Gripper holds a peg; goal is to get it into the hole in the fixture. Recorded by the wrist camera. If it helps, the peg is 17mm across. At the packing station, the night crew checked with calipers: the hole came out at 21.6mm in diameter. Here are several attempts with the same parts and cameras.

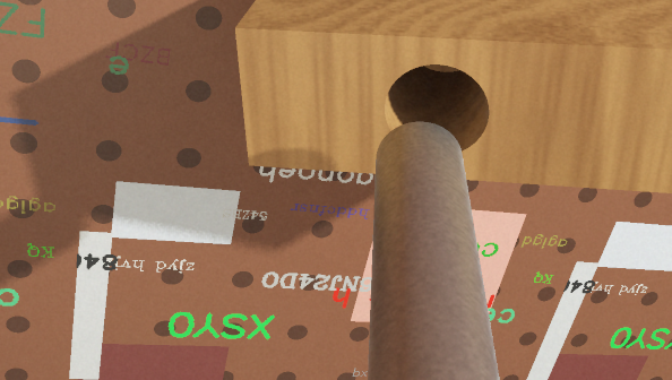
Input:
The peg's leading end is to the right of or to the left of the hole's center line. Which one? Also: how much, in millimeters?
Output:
2.3 mm left
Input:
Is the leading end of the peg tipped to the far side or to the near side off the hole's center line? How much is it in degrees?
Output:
3.2° to the far side
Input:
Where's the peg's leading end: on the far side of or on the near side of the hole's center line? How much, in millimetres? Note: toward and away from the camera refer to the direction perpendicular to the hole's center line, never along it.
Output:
4.7 mm to the far side
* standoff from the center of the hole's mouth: 10.3 mm

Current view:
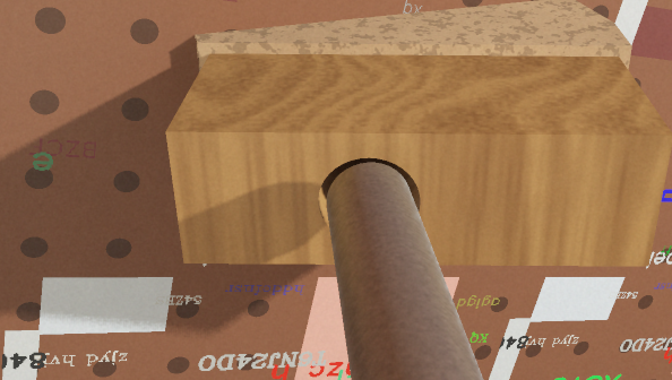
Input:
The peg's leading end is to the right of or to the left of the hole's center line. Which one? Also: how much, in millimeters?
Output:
0.3 mm left
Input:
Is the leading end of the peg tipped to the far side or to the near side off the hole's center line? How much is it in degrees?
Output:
7.3° to the far side
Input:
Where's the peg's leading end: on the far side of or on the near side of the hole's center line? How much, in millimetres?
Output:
5.1 mm to the near side
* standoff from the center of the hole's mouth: 6.3 mm

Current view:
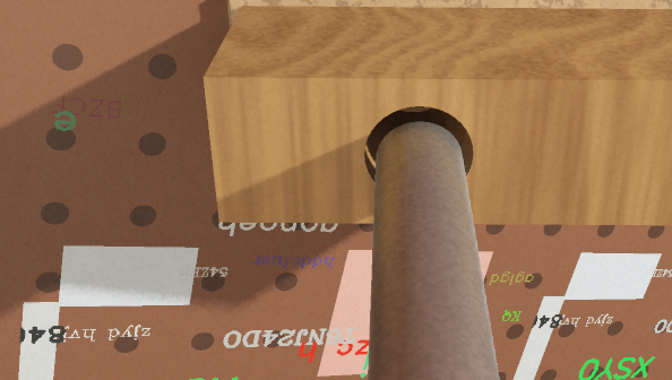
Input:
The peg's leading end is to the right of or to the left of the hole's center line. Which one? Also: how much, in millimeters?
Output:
0.0 mm
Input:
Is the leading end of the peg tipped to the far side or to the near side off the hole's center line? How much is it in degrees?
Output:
0.0°
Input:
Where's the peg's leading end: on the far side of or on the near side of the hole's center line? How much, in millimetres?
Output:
0.0 mm
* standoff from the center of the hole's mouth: 0.4 mm

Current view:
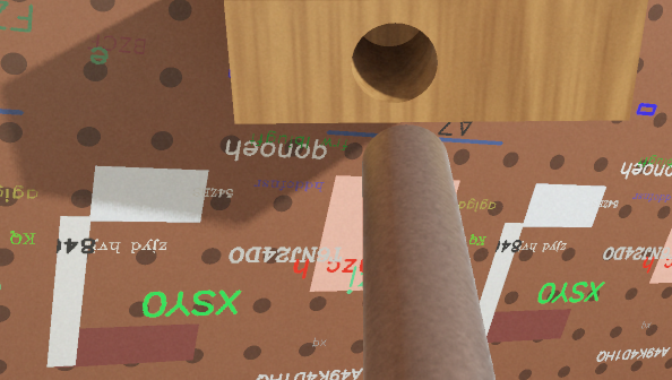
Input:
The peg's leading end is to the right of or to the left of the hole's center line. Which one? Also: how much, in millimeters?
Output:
0.0 mm
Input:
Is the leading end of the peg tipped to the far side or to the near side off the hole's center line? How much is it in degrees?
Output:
0.3° to the near side
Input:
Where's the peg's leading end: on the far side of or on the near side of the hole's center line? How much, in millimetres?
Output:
2.1 mm to the far side
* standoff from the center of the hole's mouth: 45.2 mm
